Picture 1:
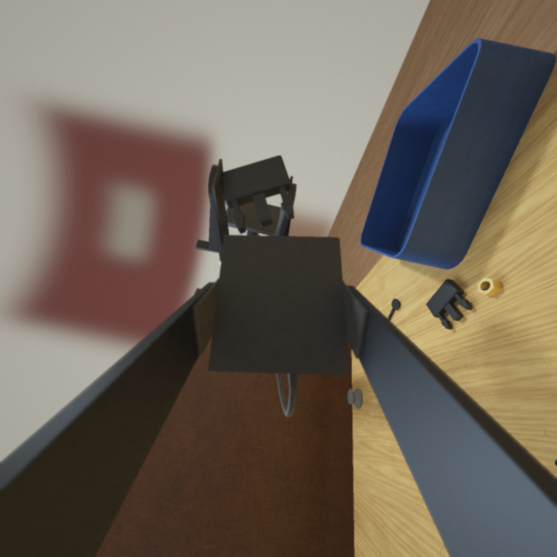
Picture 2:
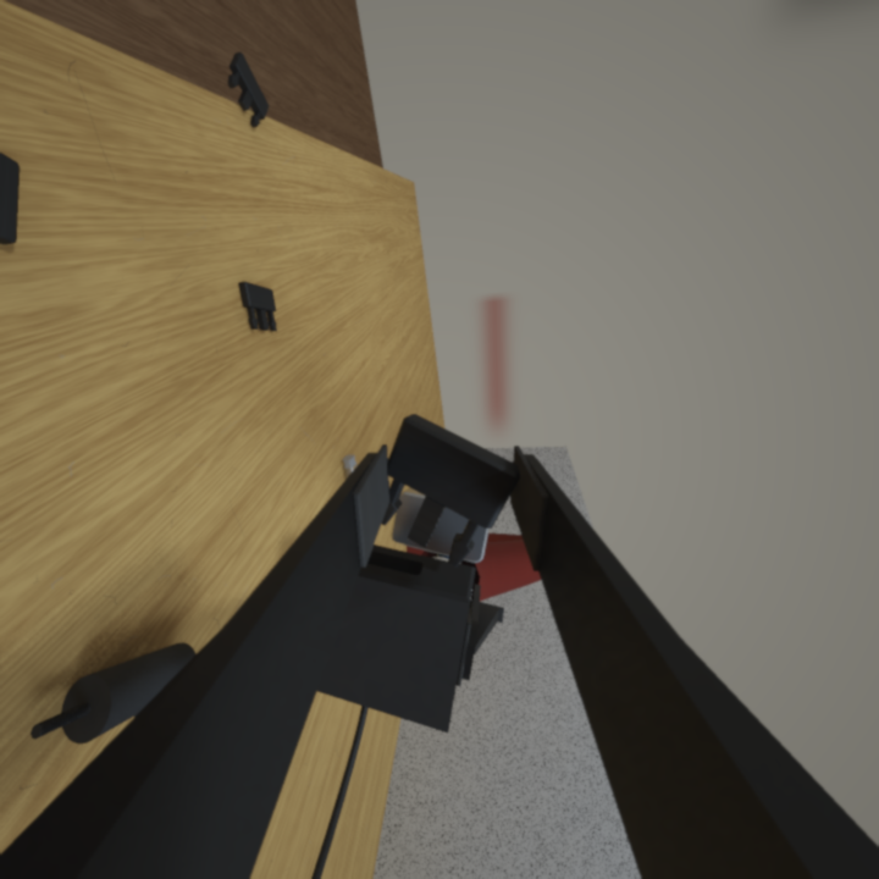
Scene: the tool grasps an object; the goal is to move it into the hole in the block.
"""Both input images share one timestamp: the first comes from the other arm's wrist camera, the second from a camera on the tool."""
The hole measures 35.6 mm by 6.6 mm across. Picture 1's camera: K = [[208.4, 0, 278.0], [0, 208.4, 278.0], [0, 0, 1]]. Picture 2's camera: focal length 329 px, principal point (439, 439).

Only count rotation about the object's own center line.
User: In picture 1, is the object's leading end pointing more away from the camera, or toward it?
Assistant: toward

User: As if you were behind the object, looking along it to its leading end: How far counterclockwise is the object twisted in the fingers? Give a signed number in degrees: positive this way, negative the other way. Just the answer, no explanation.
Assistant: -17
